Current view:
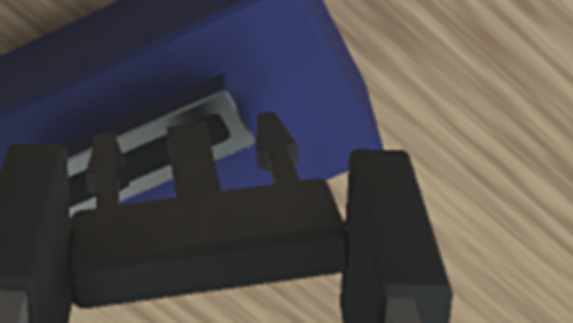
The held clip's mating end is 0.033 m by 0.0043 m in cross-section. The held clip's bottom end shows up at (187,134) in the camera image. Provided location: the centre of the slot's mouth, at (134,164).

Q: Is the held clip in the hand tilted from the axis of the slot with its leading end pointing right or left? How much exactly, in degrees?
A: left, 6°
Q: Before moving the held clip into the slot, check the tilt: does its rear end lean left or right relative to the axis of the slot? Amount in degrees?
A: right, 6°
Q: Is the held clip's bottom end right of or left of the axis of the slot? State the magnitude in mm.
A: right, 8 mm
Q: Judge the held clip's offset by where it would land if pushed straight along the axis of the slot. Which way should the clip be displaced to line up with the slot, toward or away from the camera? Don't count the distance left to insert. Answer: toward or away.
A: away
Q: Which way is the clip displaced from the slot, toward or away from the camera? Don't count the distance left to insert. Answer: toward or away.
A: toward
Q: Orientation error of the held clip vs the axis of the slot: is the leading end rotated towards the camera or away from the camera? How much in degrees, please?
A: away, 4°
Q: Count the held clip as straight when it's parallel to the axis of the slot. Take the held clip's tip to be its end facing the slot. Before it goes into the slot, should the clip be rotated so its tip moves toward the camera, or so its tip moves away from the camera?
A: It should be rotated so its tip moves toward the camera.
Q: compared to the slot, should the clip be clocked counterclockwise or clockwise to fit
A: counterclockwise
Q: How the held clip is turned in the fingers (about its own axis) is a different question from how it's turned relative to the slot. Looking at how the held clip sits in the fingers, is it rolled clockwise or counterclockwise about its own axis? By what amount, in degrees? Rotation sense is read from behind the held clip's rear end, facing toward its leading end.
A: counterclockwise, 6°
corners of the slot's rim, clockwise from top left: (37,189), (218,110), (233,137), (54,215)
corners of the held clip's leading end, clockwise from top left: (95,134), (275,110), (277,134), (98,158)
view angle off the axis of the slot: 33°
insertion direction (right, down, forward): [0.02, -0.35, 0.94]
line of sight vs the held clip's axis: 28°
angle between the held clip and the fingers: 7°
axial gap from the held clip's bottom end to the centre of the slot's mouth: 2 mm
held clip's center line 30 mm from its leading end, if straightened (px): (181,249)
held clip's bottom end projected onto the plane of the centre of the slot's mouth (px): (187,128)
